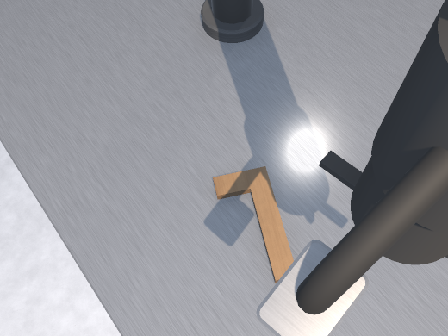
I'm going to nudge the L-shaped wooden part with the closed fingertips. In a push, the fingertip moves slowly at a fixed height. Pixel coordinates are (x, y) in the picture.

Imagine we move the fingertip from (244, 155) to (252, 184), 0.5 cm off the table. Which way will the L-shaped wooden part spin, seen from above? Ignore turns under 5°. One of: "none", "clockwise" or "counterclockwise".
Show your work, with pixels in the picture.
In the picture, it goes mostly down.
The center of mass is at (260, 212).
The push's line passes through the center of mass.
Pushing down, through the center of mass, slides it with almost no turn.
Answer: none
